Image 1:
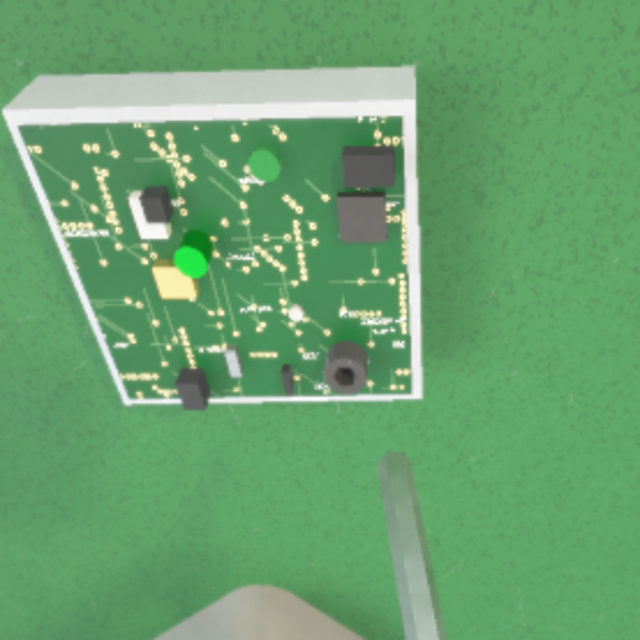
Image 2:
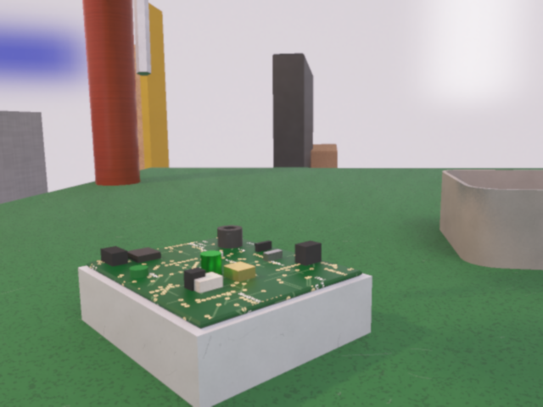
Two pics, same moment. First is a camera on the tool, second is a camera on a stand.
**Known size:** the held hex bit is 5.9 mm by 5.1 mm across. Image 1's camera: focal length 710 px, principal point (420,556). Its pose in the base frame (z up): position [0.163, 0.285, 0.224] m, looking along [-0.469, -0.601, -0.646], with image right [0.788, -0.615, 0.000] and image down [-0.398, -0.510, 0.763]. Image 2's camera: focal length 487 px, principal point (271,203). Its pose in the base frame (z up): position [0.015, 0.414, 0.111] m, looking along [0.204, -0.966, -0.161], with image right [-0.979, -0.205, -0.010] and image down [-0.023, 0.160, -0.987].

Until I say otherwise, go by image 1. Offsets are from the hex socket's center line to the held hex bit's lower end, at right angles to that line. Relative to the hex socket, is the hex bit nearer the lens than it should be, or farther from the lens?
Nearer
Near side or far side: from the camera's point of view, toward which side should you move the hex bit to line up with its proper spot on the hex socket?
Far side
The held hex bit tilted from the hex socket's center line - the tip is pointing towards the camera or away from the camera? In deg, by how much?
Towards, 4°
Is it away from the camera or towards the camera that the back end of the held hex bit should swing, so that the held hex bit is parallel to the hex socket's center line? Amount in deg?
Towards, 4°
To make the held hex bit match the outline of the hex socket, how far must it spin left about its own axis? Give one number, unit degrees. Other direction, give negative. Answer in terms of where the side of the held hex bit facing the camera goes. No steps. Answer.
1
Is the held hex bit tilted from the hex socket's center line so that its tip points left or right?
Left
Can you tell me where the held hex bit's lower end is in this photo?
(393,461)
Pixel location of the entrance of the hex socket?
(345,376)
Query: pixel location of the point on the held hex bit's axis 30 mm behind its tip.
(420,609)
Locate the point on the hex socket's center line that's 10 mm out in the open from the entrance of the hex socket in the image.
(342,400)
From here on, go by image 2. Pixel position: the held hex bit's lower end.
(143,74)
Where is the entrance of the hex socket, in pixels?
(229,227)
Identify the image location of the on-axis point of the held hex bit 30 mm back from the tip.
(141,1)
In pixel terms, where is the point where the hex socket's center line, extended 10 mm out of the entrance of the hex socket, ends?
(229,205)
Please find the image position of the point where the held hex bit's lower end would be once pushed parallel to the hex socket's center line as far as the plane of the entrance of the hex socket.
(151,232)
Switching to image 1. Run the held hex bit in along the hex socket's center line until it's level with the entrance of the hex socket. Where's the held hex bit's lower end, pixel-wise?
(400,267)
